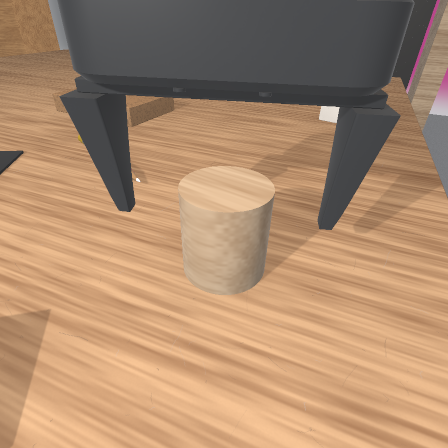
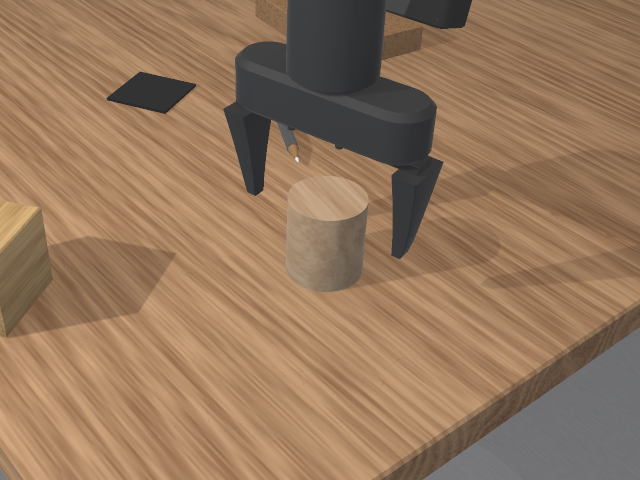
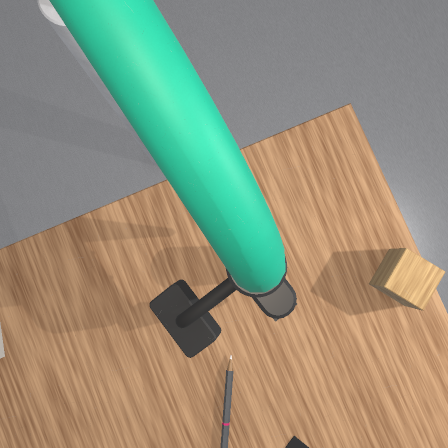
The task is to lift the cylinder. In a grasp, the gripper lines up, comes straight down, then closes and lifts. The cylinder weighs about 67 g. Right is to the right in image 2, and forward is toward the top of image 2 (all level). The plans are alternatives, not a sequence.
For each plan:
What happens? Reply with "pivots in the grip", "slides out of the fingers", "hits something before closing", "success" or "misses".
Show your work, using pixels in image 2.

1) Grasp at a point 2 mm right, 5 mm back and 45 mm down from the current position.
Open fingertips: (261, 252) and (392, 314)
Their height above the table: -9 mm
Way in: a finger hits the table at (396, 301).
Answer: hits something before closing

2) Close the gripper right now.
Open fingertips: (259, 193) and (394, 252)
Their height above the table: 37 mm
Way in: clear.
The fingers overlap it by 19 mm from their tips.
Width at the pads: 50 mm
Once gripped, the pads press on it head-on.
Weight: about 67 g
Center of mass: (326, 233), 1 mm horizontally from the middle of where it's gripped
The pads can hold that.
Answer: success

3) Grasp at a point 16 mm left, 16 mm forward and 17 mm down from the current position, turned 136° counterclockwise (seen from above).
Open fingertips: (286, 184) and (313, 277)
Their height above the table: 20 mm
Way in: clear.
The fingers overlap it by 36 mm from their tips.
Width at the pads: 48 mm
Once gripped, the pads press on it about 15° from head-on.
Weight: about 67 g
Center of mass: (326, 233), 14 mm horizontally from the middle of where it's gripped
The pads can hold that.
Answer: success

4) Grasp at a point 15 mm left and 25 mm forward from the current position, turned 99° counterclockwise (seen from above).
Open fingertips: (263, 240) and (335, 162)
Their height above the table: 37 mm
Way in: clear.
The fingers overlap it by 19 mm from their tips.
They meet a corner or a slope.
That's too steep for friction to hold.
Answer: slides out of the fingers

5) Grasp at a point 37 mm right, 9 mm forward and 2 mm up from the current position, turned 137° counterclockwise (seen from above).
Open fingertips: (361, 170) and (404, 263)
Their height above the table: 38 mm
Way in: clear.
Between the pads: nothing. They close 6 mm to the side of it.
Answer: misses
